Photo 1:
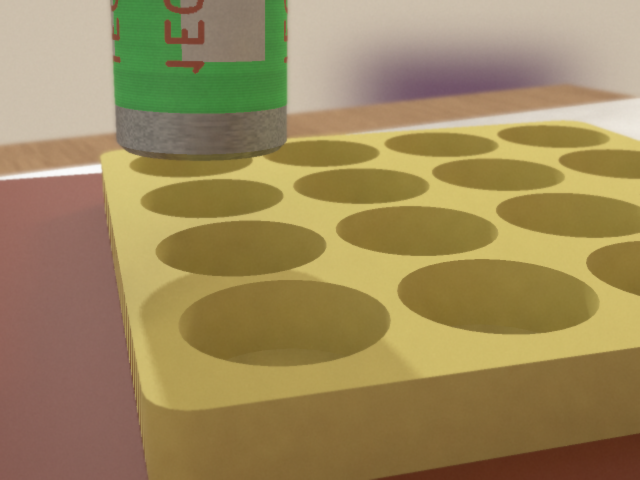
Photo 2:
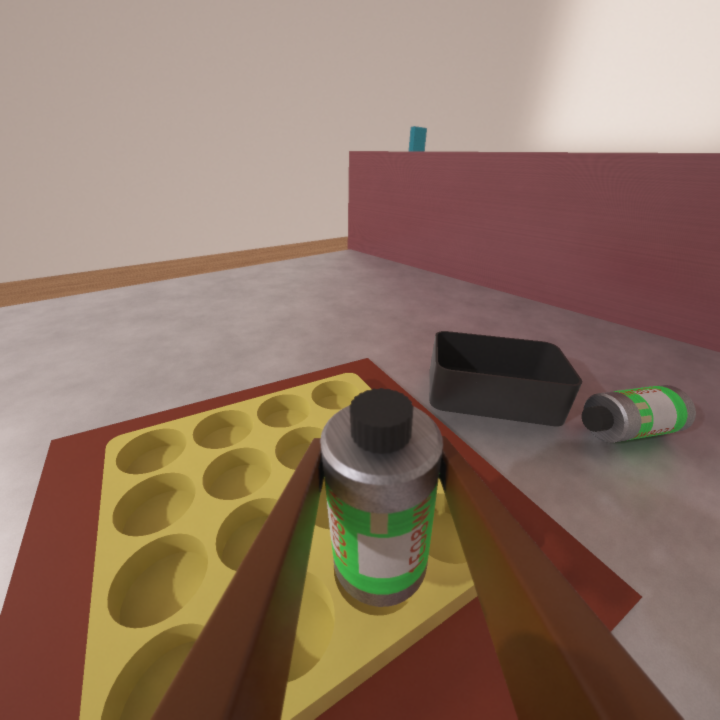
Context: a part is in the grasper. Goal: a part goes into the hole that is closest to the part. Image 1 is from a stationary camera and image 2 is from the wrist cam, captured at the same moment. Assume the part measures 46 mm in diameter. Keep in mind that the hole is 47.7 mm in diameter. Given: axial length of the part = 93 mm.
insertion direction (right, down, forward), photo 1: [0.01, 0.95, 0.31]
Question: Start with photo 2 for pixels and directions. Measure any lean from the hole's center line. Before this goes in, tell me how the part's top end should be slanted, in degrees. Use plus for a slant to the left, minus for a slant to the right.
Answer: -3°
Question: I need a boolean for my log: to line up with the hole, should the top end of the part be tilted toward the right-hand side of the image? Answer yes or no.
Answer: yes
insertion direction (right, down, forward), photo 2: [-0.03, 0.86, 0.50]
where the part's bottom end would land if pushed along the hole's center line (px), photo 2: (376, 586)
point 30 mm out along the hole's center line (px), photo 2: (379, 534)
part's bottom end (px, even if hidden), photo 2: (380, 556)
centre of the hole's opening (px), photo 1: (241, 245)
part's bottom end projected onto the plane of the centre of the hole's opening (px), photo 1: (207, 243)
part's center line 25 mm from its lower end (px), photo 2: (380, 524)
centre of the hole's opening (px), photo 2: (376, 566)
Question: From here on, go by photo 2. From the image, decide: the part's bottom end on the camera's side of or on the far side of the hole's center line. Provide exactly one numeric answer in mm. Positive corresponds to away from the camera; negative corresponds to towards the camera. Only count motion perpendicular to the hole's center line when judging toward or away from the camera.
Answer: -10.0
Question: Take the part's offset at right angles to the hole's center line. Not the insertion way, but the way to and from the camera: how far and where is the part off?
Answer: 10.0 mm too close to the camera
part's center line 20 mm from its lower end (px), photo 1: (201, 72)
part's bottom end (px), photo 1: (202, 146)
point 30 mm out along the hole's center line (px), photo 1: (237, 140)
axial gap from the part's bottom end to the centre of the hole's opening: 27.9 mm
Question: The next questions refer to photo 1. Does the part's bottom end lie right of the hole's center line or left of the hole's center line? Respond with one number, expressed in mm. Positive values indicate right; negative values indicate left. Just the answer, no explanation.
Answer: -9.5
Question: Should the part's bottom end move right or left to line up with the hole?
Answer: right
